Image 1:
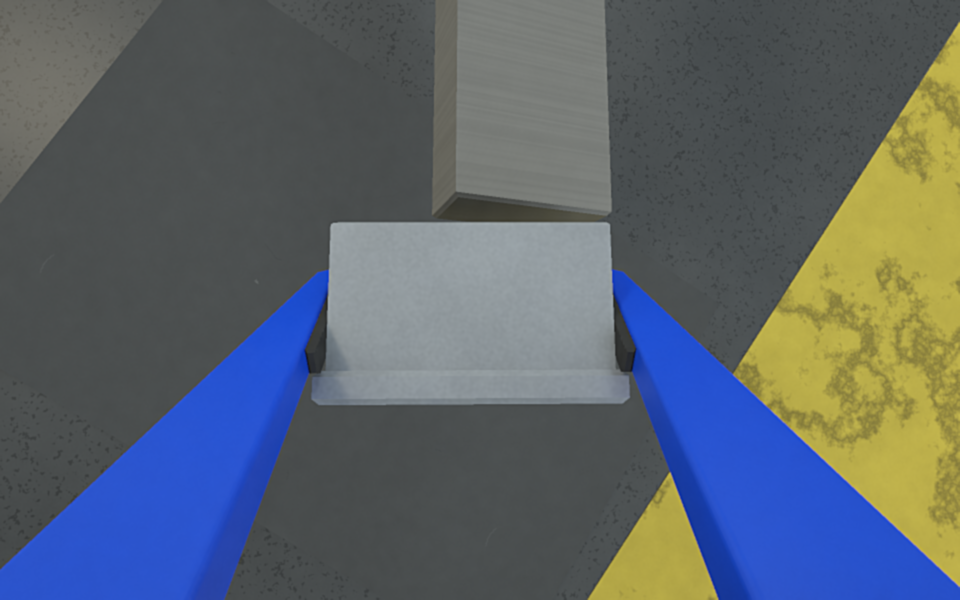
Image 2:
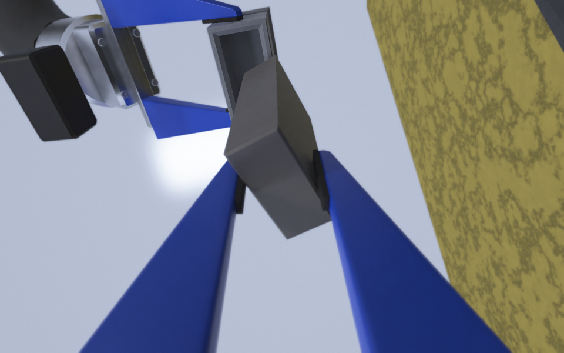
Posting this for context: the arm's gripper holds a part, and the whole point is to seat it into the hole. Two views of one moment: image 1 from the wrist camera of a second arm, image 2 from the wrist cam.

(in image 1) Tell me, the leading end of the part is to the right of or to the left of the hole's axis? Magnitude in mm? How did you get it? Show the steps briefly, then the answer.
Tip at (520, 217), hole at (470, 242)
Gap along the axis ≈ 8.7 mm
Pushed straight in, it lands at (521, 258)
Its miss has a component of 50.2 px to the right
Scale that way ≈ 5.3 px/mm
Offset = 50.2 / 5.3 = 9.5 mm
Final answer: 9.5 mm right

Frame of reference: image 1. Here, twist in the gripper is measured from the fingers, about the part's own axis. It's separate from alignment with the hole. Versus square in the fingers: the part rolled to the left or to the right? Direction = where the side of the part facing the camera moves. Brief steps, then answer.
Across its tip, its midline runs from (446, 208) to (588, 225)
Square in the fingers, that would run from (444, 219) to (599, 214)
So it's rolled about 27° to the right
Final answer: Right

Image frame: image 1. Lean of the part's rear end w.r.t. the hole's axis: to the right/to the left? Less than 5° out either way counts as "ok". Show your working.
Tip at (520, 217)
30 mm back along its center line: (519, 79)
If it were straight, that would be at (518, 79)
The difference has a component of 1.1 px to the right
At about 4.76 px/mm, that's 1.1 / 4.76 = 0.2 mm
Its rear end leans asin(0.2 / 30) = 0° that way
Final answer: ok

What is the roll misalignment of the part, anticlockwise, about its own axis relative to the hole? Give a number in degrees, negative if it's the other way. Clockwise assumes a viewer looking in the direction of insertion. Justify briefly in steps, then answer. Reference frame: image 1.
Across its tip, its midline runs from (446, 208) to (588, 225)
Matched to the hole, that would run from (443, 216) to (598, 217)
So it's rolled about 20° anticlockwise
Final answer: 20

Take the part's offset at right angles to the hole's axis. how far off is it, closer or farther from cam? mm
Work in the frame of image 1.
farther, 13.4 mm
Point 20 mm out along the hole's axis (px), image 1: (470, 136)
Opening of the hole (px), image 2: (247, 73)
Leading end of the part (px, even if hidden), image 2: (278, 96)
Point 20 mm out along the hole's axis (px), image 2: (243, 86)
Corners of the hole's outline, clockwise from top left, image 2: (218, 36), (258, 29), (272, 106), (237, 112)
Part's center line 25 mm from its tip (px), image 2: (279, 118)
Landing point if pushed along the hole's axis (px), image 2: (278, 90)
